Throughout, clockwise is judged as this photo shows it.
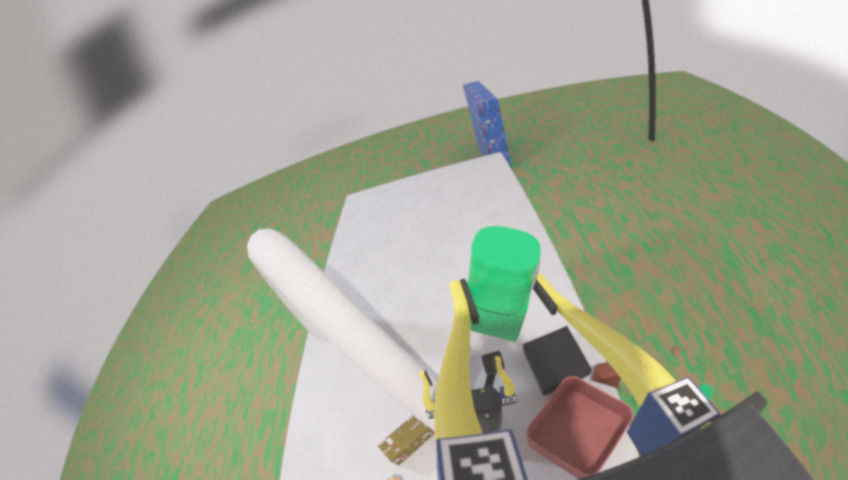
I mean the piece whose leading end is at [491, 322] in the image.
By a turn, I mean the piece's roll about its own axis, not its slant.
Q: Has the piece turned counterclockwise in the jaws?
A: no

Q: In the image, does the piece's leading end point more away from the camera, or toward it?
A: away

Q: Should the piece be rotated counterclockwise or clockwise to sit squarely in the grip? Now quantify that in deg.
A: counterclockwise, 25°
